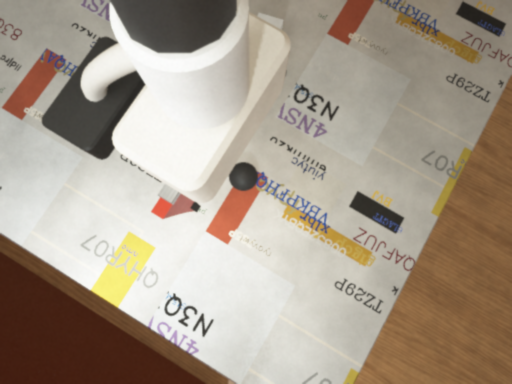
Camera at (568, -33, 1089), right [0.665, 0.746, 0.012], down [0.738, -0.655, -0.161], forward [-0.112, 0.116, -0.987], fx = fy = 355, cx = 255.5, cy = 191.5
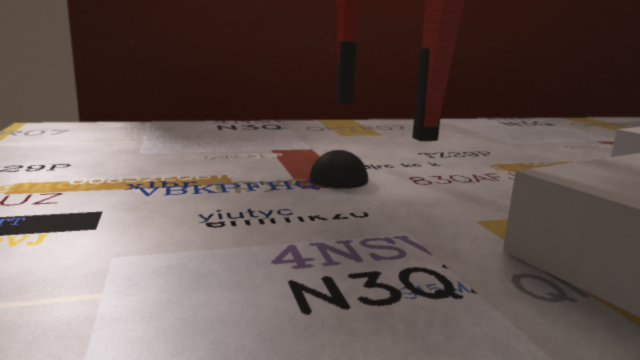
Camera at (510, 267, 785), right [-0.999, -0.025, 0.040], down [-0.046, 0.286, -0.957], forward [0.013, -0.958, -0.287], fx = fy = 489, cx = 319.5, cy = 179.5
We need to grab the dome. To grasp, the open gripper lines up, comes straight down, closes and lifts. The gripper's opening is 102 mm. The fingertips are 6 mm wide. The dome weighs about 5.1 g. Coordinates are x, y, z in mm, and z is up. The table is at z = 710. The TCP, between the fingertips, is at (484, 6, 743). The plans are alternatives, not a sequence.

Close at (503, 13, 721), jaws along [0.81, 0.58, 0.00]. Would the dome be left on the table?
Yes.

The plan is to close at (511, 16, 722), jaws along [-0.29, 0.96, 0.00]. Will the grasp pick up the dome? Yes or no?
No

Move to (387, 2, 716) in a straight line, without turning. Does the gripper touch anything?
Yes.

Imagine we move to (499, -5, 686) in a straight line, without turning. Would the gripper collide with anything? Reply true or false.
true

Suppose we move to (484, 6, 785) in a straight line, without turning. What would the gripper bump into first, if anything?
Nothing
